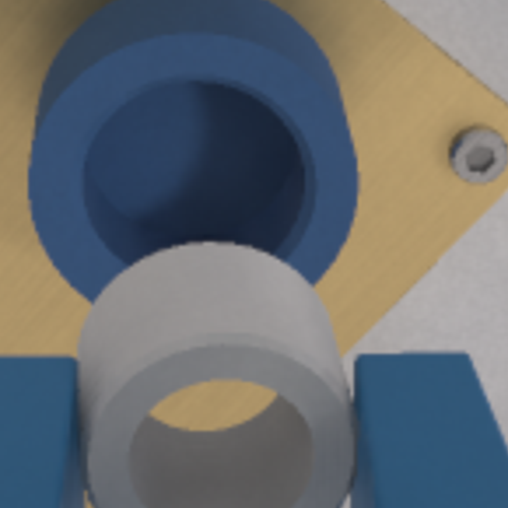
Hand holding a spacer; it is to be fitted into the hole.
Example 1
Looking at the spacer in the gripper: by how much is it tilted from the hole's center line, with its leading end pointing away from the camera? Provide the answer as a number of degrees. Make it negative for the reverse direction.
0
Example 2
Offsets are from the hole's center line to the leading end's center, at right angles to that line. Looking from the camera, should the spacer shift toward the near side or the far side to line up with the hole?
Far side
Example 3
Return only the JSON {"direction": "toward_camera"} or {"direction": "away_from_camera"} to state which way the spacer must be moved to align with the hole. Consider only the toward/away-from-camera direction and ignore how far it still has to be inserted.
{"direction": "away_from_camera"}
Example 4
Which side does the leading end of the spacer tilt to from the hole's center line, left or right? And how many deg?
left, 3°
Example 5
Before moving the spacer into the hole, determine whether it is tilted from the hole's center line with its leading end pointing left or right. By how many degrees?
left, 3°
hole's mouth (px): (194, 190)
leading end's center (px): (206, 358)
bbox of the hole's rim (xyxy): [81, 85, 305, 289]
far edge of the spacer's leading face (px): (212, 466)
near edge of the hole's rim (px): (188, 85)
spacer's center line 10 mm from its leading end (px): (216, 426)
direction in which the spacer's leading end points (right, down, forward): [-0.09, -0.47, 0.88]
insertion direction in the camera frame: [-0.04, -0.47, 0.88]
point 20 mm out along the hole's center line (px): (199, 289)
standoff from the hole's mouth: 0.033 m
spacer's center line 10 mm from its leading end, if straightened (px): (210, 426)
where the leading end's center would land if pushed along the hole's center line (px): (196, 182)
